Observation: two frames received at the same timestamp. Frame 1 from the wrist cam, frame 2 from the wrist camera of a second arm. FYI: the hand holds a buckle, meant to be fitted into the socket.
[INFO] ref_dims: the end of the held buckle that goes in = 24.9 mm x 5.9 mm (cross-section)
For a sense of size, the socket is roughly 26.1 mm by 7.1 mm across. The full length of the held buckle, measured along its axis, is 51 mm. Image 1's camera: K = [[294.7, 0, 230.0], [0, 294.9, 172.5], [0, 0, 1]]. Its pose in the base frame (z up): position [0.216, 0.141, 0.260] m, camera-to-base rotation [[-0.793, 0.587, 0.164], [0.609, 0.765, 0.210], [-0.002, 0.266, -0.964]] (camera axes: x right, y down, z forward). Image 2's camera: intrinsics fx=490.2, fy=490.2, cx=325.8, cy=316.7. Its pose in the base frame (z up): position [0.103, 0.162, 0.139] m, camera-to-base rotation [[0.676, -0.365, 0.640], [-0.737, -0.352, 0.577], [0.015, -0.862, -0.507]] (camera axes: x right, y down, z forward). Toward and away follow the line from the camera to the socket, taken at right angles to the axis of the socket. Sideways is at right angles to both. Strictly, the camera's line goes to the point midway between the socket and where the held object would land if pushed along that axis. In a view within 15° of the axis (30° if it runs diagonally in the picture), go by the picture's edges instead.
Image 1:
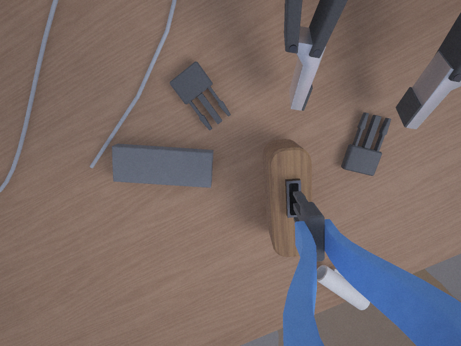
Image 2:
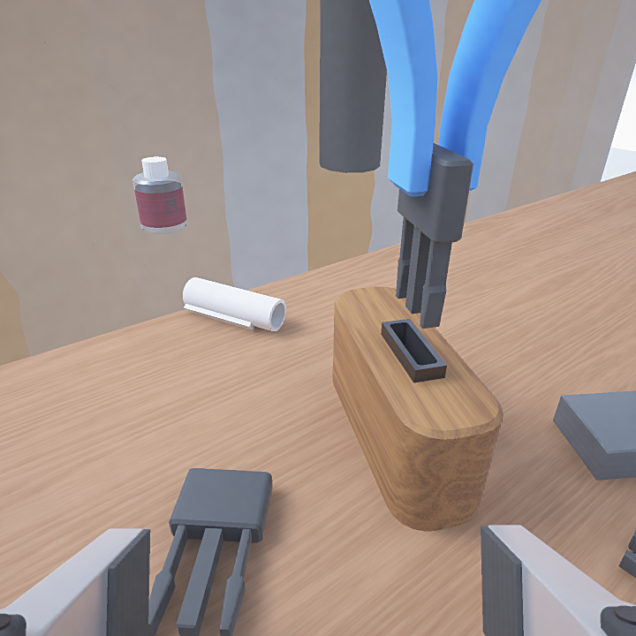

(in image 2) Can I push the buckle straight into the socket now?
Yes. It's lined up and straight, so push it straight in.
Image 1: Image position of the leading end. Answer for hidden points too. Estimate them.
(297, 205)
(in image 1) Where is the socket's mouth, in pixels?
(294, 199)
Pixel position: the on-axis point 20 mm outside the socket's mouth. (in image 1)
(300, 209)
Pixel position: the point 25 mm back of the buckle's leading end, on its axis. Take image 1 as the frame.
(305, 220)
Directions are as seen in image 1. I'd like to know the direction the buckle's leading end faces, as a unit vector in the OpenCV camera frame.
[0.00, -0.27, 0.96]
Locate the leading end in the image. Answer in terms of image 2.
(416, 310)
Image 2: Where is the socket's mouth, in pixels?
(412, 342)
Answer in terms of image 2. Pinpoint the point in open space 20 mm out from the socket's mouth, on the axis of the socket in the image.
(418, 290)
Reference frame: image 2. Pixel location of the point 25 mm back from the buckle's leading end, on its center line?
(425, 238)
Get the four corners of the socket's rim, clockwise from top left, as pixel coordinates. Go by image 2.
(388, 324), (406, 321), (439, 362), (418, 365)
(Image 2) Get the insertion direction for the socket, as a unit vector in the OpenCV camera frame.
[-0.01, 0.86, 0.51]
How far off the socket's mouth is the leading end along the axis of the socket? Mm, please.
12.4 mm
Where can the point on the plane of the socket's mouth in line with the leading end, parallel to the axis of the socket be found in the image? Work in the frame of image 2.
(412, 341)
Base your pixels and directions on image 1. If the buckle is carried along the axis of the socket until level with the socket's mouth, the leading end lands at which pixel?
(293, 199)
